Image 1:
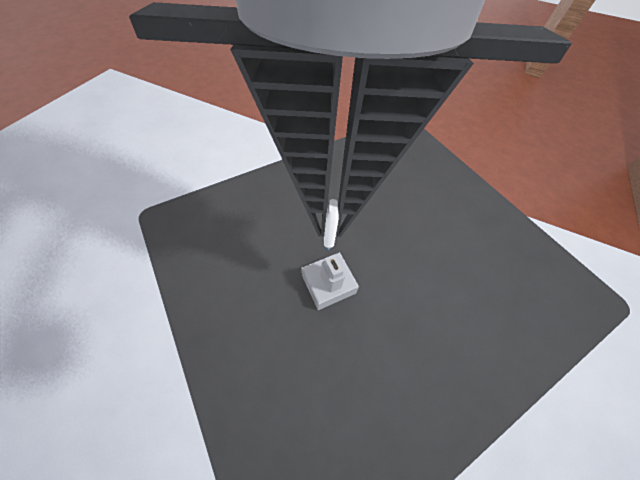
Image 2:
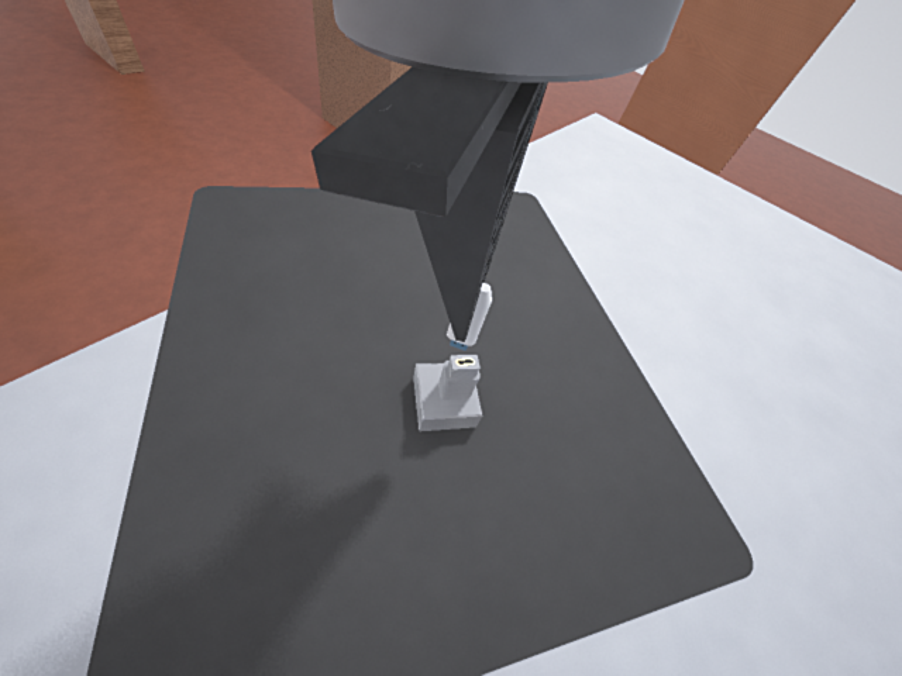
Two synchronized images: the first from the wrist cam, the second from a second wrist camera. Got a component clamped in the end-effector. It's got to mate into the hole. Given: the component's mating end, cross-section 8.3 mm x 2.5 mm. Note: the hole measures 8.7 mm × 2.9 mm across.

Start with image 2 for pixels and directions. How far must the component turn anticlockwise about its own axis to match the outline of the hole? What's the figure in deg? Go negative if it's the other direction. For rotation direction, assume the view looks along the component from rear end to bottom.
+26

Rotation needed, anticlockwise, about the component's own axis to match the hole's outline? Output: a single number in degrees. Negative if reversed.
+26

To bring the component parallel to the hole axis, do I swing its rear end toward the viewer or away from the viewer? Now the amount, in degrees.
Unclear from this view: probably between 13° toward and 22° away. I'd look again from closer, or from another side.

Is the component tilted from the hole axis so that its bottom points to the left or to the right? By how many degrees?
Unclear from this view: somewhere between 11° left and 24° right. I'd look again from closer, or from another side.

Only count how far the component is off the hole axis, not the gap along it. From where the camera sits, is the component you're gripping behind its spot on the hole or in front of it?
In front
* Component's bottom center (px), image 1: (328, 244)
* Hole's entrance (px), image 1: (334, 264)
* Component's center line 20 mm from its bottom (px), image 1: (330, 227)
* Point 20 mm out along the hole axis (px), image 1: (337, 250)
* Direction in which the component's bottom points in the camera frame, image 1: [-0.04, 0.52, 0.85]
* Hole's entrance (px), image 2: (465, 361)
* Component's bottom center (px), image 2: (458, 346)
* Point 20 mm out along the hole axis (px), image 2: (474, 338)
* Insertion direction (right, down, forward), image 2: [-0.18, 0.59, 0.79]
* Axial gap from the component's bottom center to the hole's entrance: 1.8 cm
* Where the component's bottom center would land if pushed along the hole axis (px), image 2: (451, 366)
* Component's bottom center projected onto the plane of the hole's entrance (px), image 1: (326, 256)
